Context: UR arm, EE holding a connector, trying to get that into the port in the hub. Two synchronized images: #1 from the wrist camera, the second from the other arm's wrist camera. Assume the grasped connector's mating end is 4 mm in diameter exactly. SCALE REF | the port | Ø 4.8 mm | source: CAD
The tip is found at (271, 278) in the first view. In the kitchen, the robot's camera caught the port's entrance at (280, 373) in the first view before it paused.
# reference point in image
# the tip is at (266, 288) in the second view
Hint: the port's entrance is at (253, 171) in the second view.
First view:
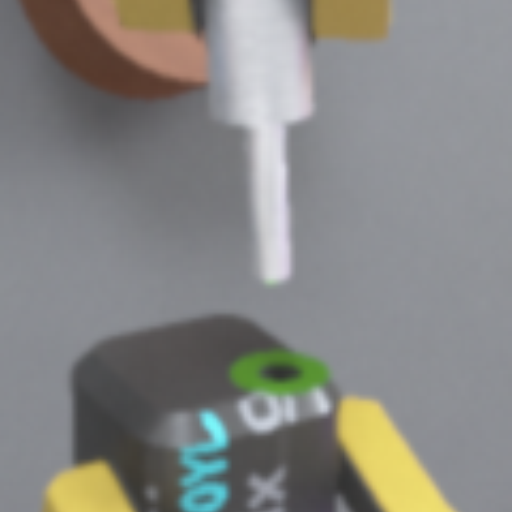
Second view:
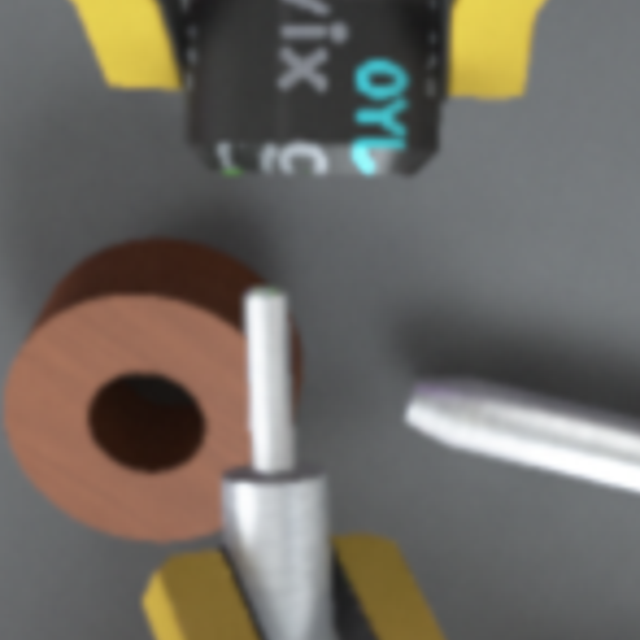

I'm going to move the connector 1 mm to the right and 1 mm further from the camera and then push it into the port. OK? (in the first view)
Not yet. Swing the connector's back end 4° to the right, pivoting on its tip. Then make that move, and guide it straight in.
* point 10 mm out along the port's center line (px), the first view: (281, 286)
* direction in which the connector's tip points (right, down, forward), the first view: [0.03, 0.94, 0.33]
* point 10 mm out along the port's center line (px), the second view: (251, 275)
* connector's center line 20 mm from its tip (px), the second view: (274, 493)
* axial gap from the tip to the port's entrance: 11 mm
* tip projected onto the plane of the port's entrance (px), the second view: (268, 171)
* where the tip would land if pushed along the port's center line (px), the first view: (270, 377)

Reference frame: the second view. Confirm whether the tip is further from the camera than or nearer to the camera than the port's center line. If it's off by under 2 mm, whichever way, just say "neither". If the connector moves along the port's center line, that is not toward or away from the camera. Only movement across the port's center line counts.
neither
